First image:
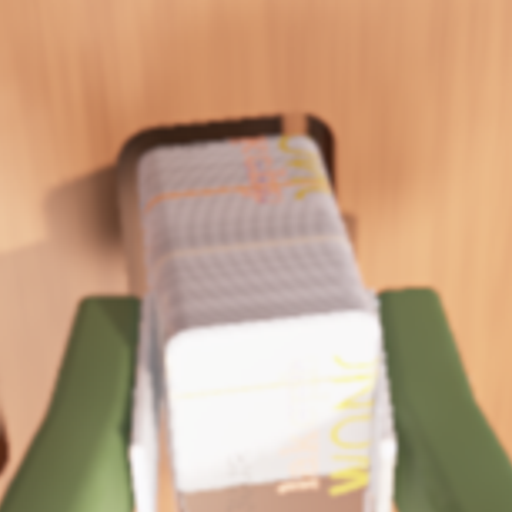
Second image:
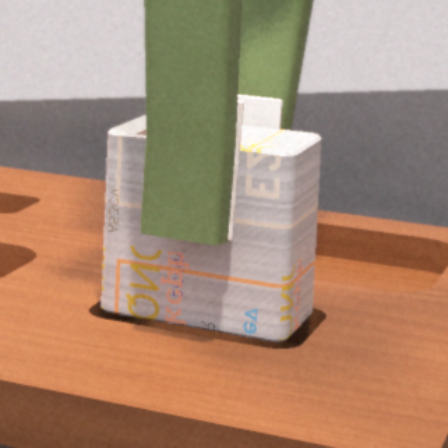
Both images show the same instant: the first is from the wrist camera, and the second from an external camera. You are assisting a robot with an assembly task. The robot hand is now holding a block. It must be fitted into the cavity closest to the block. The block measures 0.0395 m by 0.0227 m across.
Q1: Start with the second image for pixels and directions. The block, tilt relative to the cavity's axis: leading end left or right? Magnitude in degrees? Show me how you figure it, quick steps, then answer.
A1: Leading end at (207, 311)
10 mm back along its center line: (209, 263)
If it were straight, that would be at (209, 263)
The difference has a component of 0.2 px right
At about 4.9 px/mm, that's 0.2 / 4.9 = 0.0 mm
Its tail end leans asin(0.0 / 10) = 0° that way
Answer: 0°

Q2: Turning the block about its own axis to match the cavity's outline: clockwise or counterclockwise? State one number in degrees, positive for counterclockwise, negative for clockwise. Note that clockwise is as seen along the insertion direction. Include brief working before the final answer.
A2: Across its leading end, its midline runs from (120, 296) to (297, 326)
Matched to the cavity, that would run from (120, 296) to (297, 326)
So it's rolled about 0°
Answer: 0

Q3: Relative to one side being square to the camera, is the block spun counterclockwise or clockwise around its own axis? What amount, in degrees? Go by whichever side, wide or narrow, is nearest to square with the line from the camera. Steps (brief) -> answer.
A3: Across its leading end, its midline runs from (120, 296) to (297, 326)
Square to the camera, that would run from (113, 305) to (301, 317)
So it's rolled about 19° clockwise
Answer: clockwise, 19°
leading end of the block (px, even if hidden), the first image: (231, 265)
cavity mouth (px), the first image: (231, 262)
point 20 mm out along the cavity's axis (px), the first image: (254, 359)
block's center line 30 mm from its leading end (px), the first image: (266, 416)
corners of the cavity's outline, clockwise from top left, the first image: (111, 129), (337, 107), (332, 374), (138, 398)
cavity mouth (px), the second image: (208, 312)
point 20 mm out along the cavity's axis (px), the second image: (212, 216)
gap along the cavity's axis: 0.2 mm
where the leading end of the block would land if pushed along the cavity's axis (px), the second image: (207, 312)
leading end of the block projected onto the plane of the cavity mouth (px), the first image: (231, 264)

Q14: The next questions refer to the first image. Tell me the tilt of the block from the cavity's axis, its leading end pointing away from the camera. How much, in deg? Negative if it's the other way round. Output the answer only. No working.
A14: 0
